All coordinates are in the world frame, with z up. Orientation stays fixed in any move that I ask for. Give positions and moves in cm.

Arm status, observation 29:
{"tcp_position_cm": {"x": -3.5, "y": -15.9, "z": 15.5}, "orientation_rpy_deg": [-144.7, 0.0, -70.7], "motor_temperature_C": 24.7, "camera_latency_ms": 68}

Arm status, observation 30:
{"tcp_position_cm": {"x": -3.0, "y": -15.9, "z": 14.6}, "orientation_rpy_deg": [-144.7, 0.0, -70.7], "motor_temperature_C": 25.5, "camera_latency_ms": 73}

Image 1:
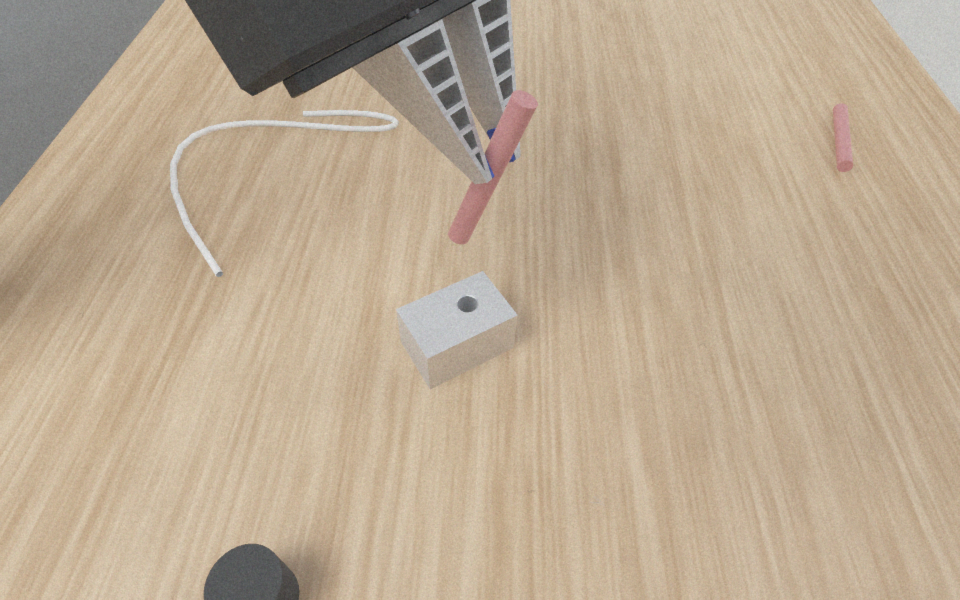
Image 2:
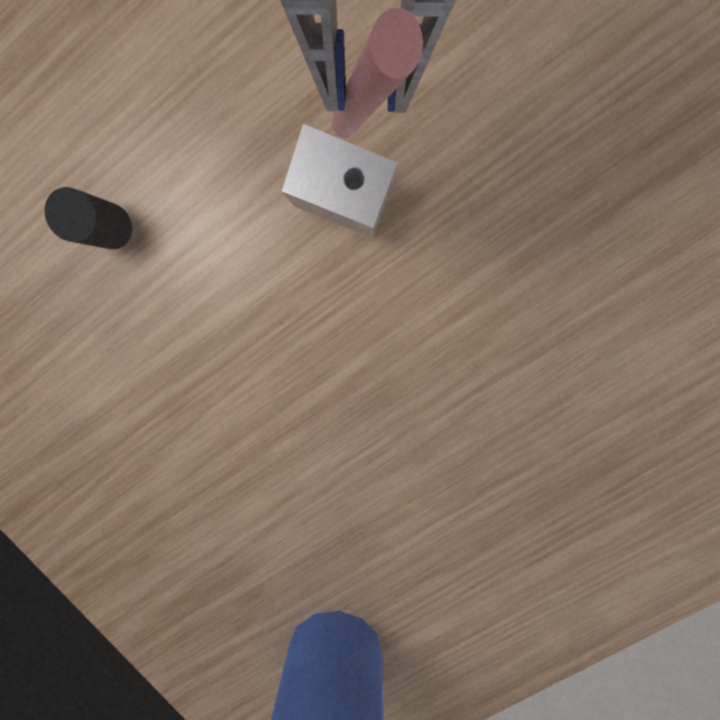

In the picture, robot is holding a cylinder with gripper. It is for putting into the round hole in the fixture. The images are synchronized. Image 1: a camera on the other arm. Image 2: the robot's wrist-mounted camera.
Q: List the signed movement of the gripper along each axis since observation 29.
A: {"x": 0.5, "y": 0.0, "z": -0.9}
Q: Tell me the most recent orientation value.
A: [-144.7, 0.0, -70.7]
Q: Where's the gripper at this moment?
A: {"x": -3.0, "y": -15.9, "z": 14.6}
